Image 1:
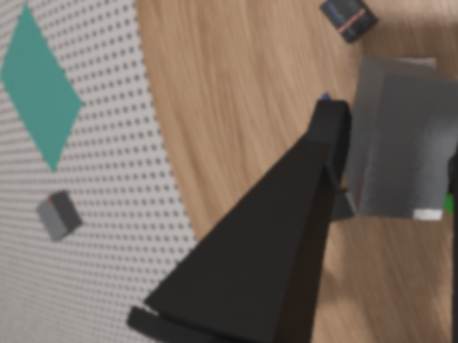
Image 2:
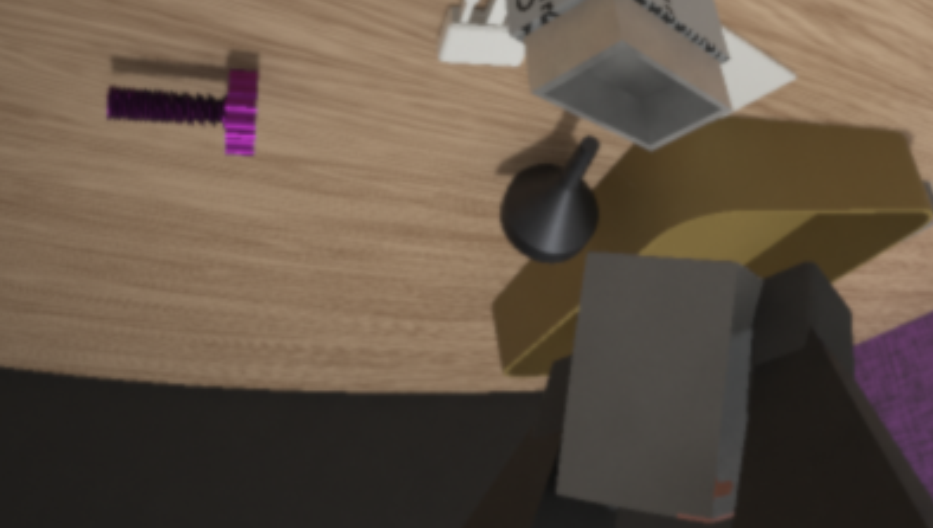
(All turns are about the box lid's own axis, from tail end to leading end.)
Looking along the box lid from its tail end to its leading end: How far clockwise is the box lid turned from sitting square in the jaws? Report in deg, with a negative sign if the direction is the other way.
13
